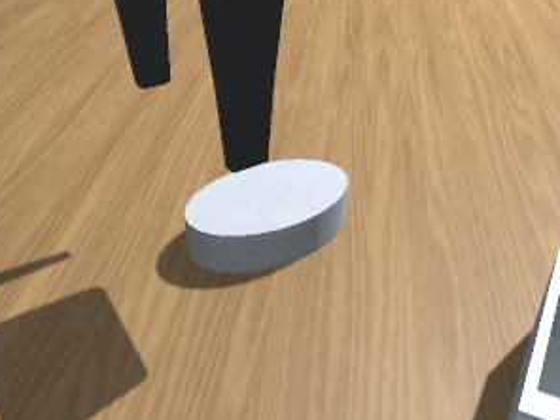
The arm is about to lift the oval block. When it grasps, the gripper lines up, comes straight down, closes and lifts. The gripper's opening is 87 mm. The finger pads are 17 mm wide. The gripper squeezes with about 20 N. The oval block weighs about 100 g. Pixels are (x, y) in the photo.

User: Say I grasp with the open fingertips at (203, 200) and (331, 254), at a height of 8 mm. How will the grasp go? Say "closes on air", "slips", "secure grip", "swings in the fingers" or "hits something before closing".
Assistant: secure grip
